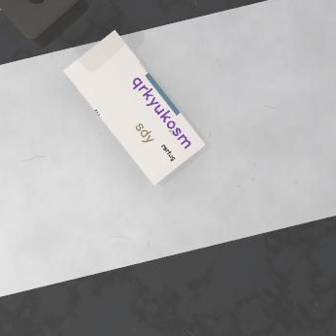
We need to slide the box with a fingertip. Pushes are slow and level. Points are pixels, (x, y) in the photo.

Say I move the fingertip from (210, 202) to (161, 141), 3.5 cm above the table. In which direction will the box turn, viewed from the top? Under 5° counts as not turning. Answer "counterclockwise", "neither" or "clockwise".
neither
